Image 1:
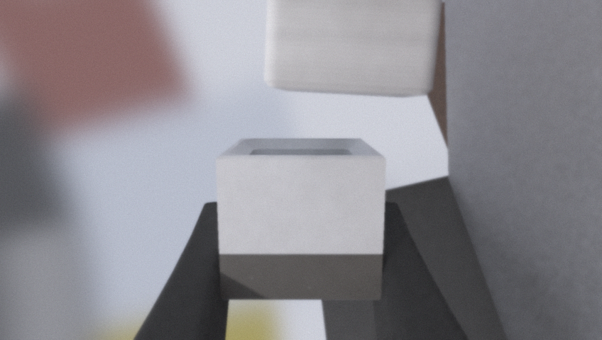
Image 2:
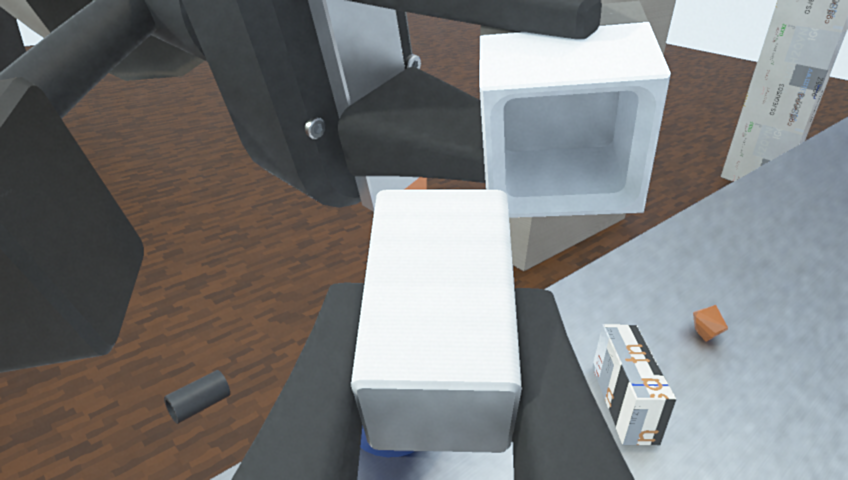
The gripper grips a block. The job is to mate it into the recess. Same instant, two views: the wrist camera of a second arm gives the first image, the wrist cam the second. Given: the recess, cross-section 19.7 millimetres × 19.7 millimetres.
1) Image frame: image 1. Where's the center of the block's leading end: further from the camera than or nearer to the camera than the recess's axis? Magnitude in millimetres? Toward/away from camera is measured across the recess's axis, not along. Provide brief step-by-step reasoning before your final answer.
Image 1: tip at [345, 92], recess at [300, 145]
Image 2: tip at [442, 230], recess at [568, 156]
Let g be the gap along the axis, d the offset away from image 1's camera, and s the offset to the right in image 1
s ≈ 6.7 mm
In image 1 it looks 7.0 mm out along the axis: 0.99 g + 0.13 d - 0.01 s = 7.0
In image 2 it looks -20.6 mm across the axis (right is positive): 0.98 d - 0.22 s = -20.6
Solving: g = 9.7 mm, d = -19.5 mm
=> 19.5 mm nearer
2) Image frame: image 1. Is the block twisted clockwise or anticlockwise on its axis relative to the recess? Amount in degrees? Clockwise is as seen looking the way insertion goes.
5° clockwise
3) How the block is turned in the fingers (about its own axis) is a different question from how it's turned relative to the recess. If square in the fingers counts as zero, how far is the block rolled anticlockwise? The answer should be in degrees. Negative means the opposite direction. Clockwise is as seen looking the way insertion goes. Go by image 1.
2
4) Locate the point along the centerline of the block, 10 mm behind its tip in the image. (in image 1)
[350, 14]
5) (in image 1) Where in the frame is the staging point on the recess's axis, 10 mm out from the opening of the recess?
[300, 90]
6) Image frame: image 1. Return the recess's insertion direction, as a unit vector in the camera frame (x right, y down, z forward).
[0.00, 0.98, 0.19]
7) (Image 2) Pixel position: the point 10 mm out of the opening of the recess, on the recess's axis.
[575, 199]
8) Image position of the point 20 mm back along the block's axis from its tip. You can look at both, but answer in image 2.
[439, 341]
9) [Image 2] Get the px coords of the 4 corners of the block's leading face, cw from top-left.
[381, 190], [502, 190], [496, 266], [391, 265]
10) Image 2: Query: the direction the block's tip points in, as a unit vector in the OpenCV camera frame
[0.04, -0.75, 0.66]
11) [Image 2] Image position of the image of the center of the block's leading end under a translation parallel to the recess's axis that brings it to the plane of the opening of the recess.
[445, 190]
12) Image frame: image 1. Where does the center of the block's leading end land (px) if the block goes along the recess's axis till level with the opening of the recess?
[343, 163]
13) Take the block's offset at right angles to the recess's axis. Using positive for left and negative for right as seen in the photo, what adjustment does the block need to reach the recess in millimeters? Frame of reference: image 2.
-19.9 mm
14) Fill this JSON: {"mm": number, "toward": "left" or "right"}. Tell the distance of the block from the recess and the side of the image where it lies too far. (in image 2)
{"mm": 19.9, "toward": "left"}
